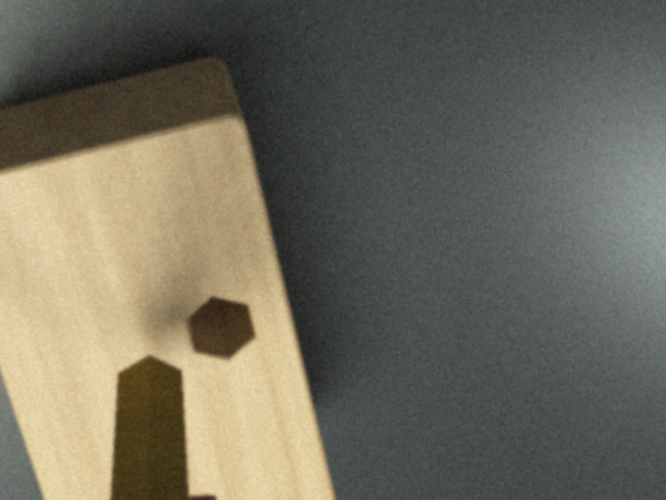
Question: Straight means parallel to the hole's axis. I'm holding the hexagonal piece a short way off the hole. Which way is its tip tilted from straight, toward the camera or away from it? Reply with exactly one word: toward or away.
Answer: away
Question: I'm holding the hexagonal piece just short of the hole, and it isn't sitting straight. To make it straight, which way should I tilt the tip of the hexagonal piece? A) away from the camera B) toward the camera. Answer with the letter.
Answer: B
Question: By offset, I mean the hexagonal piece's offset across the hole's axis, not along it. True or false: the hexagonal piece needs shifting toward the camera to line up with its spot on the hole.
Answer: True
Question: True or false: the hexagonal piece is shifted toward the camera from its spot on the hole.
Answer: False
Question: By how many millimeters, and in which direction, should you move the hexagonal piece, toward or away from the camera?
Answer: 2.2 mm toward the camera
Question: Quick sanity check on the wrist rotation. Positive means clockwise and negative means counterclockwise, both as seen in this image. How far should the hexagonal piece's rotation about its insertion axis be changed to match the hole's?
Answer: -11°
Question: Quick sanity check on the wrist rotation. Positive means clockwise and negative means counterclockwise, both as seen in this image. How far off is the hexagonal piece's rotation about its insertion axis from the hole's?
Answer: 11°
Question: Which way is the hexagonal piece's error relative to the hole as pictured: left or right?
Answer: Left
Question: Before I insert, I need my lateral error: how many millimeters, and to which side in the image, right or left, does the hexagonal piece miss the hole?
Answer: 13.2 mm, left
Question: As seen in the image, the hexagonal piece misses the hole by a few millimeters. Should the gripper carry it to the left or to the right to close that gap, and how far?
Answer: To the right, 13.2 mm
